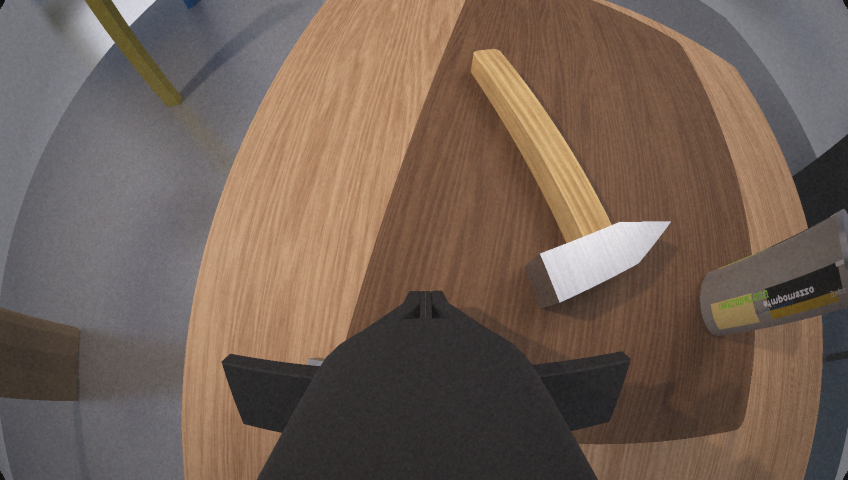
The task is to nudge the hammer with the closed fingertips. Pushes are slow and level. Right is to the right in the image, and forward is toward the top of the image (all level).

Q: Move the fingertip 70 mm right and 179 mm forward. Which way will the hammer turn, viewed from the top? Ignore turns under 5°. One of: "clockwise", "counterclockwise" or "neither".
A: clockwise

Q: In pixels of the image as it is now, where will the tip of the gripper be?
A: [512, 70]

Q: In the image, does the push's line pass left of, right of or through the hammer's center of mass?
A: Left of it

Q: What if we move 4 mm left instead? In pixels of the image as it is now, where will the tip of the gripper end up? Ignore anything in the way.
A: [417, 303]

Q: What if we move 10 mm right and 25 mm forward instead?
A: [444, 256]

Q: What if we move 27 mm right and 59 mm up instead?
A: [508, 279]
